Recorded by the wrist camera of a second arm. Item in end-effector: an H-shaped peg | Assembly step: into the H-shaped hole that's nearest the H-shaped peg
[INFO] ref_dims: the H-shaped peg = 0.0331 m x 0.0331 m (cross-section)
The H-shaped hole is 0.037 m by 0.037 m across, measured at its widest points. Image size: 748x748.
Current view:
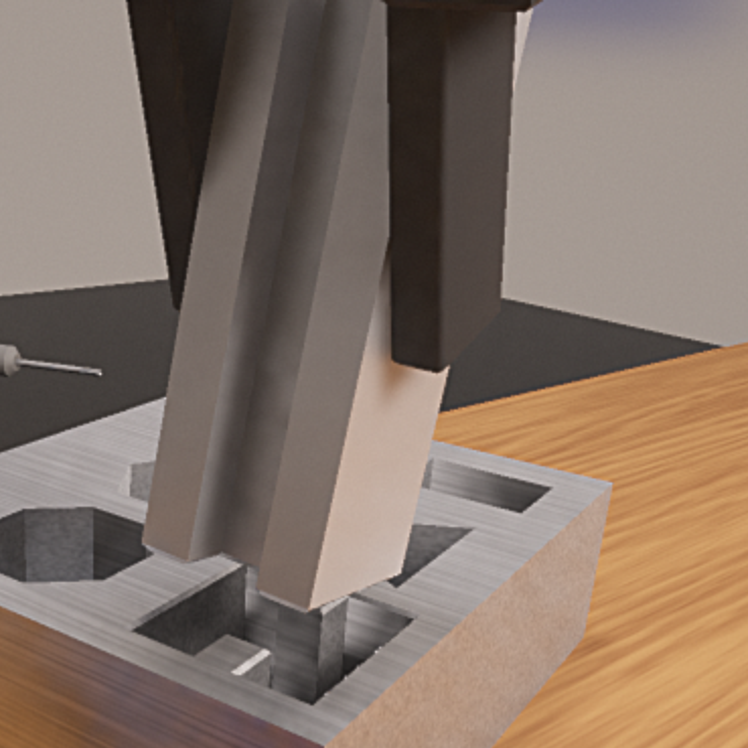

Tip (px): (273,564)
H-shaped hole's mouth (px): (275,621)
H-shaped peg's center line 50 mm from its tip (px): (331,275)
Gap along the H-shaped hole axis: 12.0 mm
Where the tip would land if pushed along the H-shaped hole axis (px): (269,626)
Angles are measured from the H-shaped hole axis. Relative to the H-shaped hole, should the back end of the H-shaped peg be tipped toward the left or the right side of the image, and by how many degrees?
Toward the left side, 7 degrees
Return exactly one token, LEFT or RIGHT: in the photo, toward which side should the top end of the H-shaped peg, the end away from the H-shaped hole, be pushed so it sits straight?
LEFT
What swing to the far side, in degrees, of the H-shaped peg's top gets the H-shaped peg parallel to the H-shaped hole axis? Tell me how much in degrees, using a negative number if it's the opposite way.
-8
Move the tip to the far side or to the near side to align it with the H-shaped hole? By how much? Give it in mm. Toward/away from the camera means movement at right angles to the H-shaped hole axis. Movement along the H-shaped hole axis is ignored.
Far side, 2.1 mm
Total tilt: 11°
